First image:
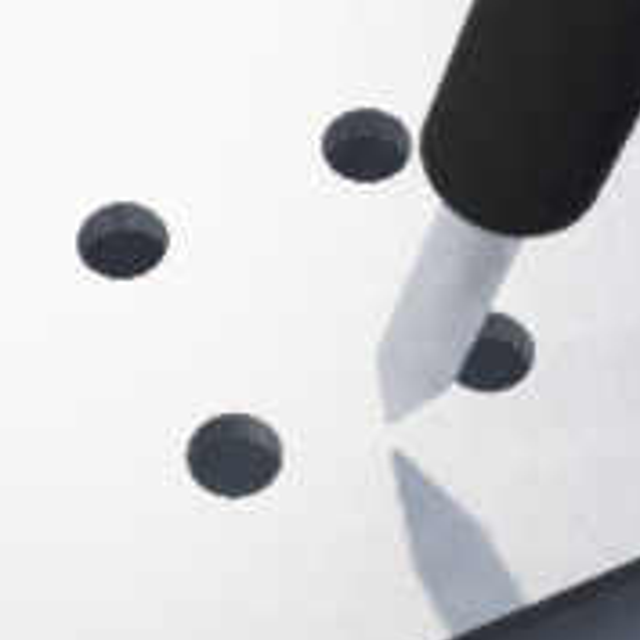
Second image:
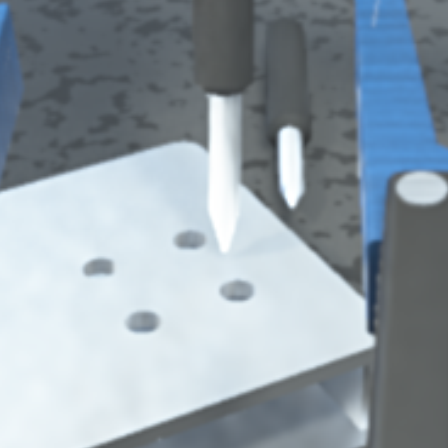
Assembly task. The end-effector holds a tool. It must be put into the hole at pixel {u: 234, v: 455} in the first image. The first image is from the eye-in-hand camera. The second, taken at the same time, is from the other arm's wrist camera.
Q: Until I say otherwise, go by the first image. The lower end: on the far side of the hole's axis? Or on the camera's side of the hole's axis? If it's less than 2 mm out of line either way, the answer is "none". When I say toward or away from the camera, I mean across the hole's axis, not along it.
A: none
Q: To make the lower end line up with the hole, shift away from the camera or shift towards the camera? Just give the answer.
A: towards
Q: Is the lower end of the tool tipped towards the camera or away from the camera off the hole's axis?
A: away
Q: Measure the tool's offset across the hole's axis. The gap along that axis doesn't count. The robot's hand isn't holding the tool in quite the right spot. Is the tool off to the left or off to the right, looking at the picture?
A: It's off to the right.
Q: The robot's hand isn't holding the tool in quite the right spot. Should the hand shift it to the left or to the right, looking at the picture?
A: It should shift it to the left.
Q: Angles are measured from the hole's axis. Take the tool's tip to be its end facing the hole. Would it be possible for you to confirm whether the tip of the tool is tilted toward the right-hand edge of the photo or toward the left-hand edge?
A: It is tilted toward the left-hand edge.
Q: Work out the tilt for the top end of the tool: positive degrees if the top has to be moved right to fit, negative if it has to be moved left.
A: -11°
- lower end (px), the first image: (389, 419)
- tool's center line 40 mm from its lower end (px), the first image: (550, 72)
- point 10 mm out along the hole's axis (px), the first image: (230, 377)
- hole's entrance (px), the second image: (237, 290)
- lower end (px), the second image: (224, 250)
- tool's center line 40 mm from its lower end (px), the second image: (223, 32)
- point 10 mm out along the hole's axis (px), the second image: (236, 242)
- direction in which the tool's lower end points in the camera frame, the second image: [0.03, 0.94, 0.34]
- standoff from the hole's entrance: 1.8 mm
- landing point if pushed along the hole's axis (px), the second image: (225, 258)
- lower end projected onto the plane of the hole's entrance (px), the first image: (389, 432)
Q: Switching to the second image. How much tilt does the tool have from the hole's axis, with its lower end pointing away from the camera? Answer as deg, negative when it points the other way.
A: -11
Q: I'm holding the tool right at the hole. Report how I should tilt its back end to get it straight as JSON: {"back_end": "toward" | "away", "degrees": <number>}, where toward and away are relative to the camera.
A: {"back_end": "toward", "degrees": 11}
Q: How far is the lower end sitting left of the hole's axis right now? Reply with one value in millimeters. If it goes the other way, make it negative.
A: 2.0
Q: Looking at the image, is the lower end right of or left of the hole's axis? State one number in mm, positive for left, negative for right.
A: 2.0
